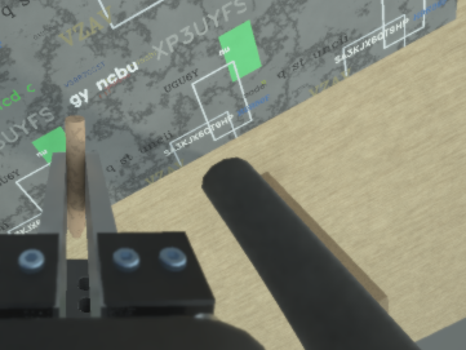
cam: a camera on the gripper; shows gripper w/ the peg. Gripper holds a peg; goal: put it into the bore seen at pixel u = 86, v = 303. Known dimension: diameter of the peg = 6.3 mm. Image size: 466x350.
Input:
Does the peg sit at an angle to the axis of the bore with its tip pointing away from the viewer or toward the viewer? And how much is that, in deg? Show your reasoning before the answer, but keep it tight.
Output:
If it were straight, the peg would be seen about 52° from end-on
It's seen about 52° from end-on
Its back end leans 52 - 52 = 0°
Answer: 0 deg
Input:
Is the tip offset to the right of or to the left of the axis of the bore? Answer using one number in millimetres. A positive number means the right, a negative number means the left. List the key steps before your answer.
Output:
Tip at (76, 235), bore at (86, 303)
Gap along the axis ≈ 29.8 mm
Pushed straight in, it lands at (77, 302)
Its miss has a component of 9.5 px to the left
Scale that way ≈ 2.67 px/mm
Offset = 9.5 / 2.67 = 3.6 mm
Answer: -3.6
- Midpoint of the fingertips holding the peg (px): (75, 171)
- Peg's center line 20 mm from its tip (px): (75, 185)
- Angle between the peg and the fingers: 90 deg
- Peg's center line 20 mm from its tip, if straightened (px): (75, 185)
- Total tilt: 0 deg
